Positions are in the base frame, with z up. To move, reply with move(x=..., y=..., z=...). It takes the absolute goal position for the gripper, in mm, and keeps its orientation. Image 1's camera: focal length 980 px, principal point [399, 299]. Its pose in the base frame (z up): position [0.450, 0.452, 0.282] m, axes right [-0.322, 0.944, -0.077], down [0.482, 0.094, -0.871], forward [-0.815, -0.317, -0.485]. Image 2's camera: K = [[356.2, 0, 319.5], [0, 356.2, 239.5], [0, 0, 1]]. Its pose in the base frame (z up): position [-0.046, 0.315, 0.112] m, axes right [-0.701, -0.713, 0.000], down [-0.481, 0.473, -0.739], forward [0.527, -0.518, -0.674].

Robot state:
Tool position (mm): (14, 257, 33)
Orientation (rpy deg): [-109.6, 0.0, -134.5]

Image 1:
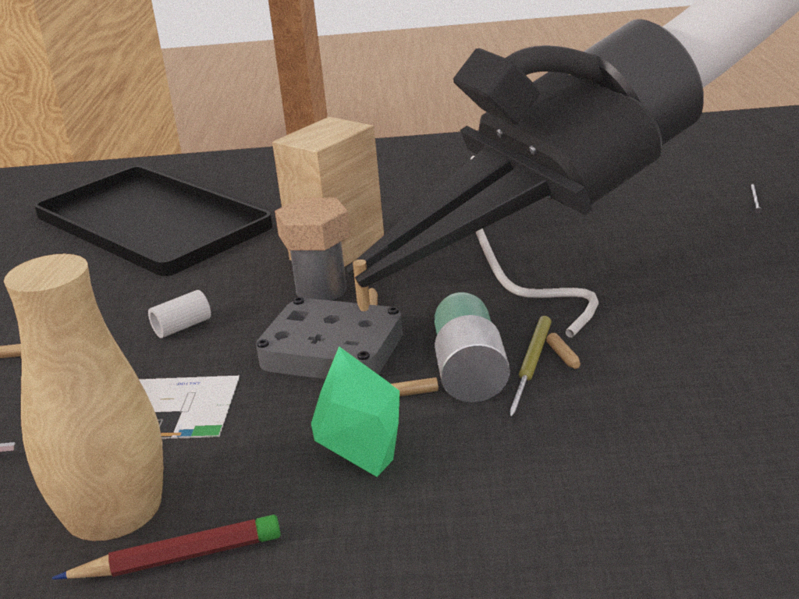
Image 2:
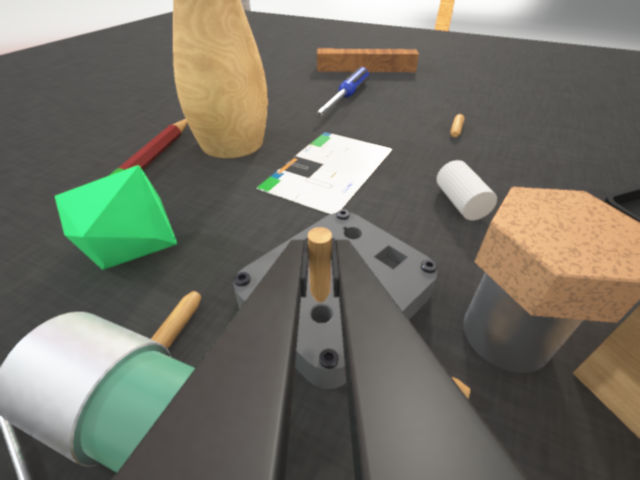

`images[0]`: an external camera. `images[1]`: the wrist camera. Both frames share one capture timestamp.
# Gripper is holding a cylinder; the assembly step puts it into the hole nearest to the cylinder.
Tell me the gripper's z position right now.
33 mm

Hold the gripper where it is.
move(x=14, y=257, z=33)
